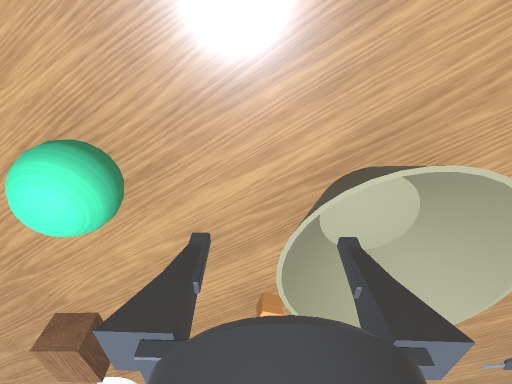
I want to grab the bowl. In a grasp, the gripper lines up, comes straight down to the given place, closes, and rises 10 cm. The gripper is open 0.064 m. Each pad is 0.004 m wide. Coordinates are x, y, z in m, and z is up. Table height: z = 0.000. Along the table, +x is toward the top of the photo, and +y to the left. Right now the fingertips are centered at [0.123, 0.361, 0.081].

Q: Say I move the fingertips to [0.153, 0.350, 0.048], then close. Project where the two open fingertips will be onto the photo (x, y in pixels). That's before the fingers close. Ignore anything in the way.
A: [234, 154] and [352, 158]

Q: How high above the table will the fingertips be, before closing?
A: 0.048 m

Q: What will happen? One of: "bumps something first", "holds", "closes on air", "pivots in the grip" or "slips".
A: bumps something first
